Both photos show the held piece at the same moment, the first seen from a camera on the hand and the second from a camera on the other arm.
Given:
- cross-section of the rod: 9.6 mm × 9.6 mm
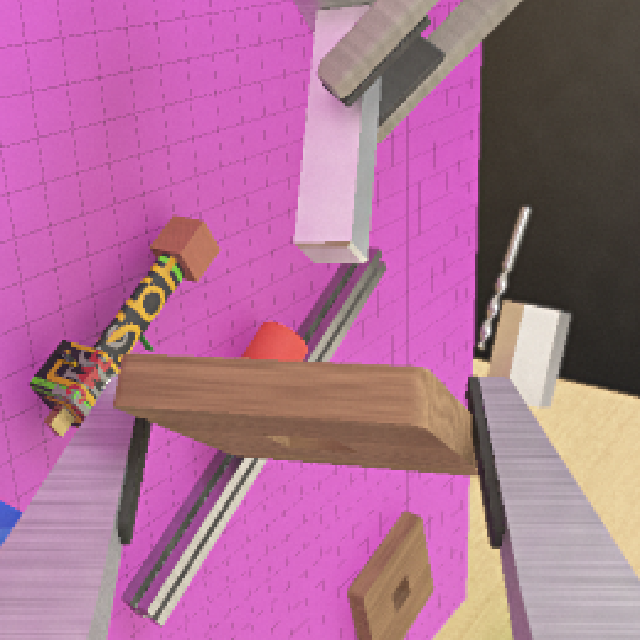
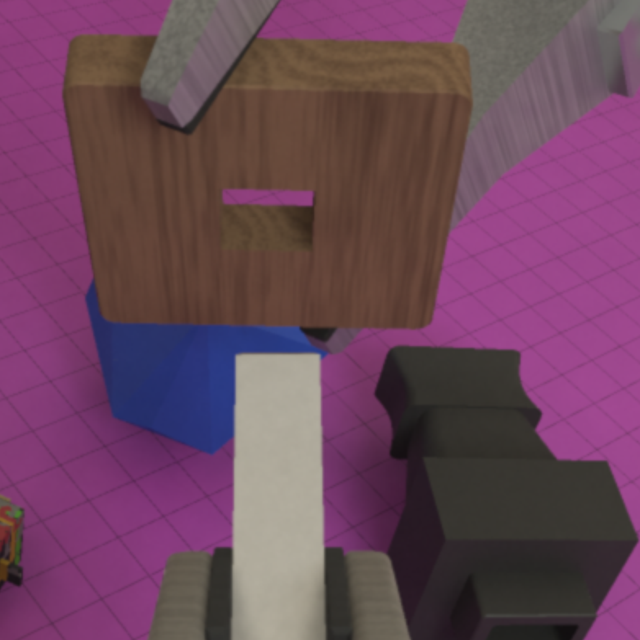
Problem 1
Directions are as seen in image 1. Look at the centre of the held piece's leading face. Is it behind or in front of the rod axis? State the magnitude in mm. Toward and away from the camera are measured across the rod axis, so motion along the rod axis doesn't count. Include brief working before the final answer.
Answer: Image 1: leading end at [317, 395], rod at [331, 255]
Image 2: leading end at [266, 221], rod at [277, 371]
Let g be the gap along the axis, d the offset away from image 1's camera, and s the offset to the right in image 1
s ≈ -0.2 mm
In image 1 it looks 22.3 mm out along the axis: 0.95 g + 0.31 d = 22.3
In image 2 it looks -1.4 mm across the axis (right is positive): -0.94 d - 0.33 s = -1.4
Solving: g = 23.0 mm, d = 1.6 mm
=> behind, 1.6 mm

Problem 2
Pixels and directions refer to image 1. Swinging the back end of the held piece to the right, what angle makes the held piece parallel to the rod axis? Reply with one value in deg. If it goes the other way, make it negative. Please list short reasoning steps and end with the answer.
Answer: Leading end at [317, 395]
10 mm back along its center line: [309, 457]
If it were straight, that would be at [312, 458]
The difference has a component of 2.2 px to the left
At about 6.39 px/mm, that's 2.2 / 6.39 = 0.3 mm
Its back end leans asin(0.3 / 10) = 2° that way, so its leading end points to the right
=> +2

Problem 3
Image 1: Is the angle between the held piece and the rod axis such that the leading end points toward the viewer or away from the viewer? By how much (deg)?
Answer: away, 1°

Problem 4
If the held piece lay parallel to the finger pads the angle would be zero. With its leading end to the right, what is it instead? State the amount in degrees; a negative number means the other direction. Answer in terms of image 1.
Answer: +7

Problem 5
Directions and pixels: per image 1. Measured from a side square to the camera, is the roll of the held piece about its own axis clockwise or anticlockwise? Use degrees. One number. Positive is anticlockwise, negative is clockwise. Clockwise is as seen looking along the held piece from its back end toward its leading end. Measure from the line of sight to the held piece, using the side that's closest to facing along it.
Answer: +20

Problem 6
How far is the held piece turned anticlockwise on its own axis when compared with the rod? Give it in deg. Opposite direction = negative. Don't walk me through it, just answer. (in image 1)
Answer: +1

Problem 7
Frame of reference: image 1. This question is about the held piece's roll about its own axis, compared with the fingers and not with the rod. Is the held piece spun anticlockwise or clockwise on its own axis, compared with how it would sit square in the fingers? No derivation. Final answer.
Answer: anticlockwise
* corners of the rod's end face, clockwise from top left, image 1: [299, 247], [347, 246], [362, 262], [315, 263]
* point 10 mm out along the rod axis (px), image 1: [326, 314]
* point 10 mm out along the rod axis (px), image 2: [277, 301]
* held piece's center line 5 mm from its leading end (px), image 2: [267, 191]
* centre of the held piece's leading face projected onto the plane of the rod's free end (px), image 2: [266, 374]
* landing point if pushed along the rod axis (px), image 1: [329, 258]
